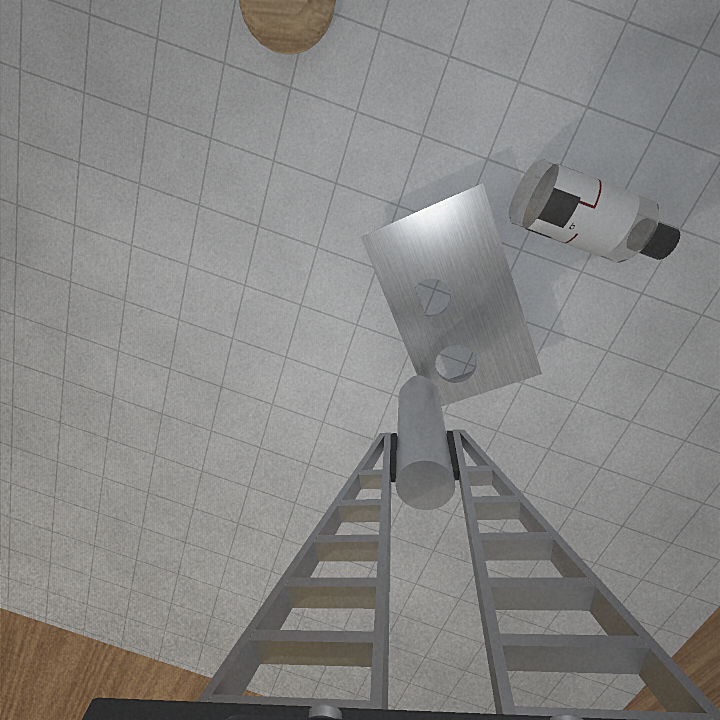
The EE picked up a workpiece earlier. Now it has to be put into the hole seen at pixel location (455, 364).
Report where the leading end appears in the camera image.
[418, 387]
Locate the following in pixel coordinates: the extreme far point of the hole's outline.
[459, 382]
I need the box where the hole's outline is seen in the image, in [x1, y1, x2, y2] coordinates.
[435, 344, 476, 382]
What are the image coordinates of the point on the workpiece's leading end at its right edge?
[430, 384]
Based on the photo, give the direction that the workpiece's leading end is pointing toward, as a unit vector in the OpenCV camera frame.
[0.10, -0.34, 0.93]
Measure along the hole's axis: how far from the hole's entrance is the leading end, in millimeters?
8 mm
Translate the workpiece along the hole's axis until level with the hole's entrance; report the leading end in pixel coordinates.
[417, 379]
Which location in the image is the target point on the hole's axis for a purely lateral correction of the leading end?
[458, 370]
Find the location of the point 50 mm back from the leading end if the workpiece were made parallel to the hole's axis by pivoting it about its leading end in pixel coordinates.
[422, 451]
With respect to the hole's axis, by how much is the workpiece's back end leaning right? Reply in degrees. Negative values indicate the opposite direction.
0
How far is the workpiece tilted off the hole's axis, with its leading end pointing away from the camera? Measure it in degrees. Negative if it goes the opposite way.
0
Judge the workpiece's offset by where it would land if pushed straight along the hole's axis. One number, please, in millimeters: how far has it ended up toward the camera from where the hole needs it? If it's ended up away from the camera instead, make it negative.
-4 mm
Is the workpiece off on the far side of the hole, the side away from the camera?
Yes
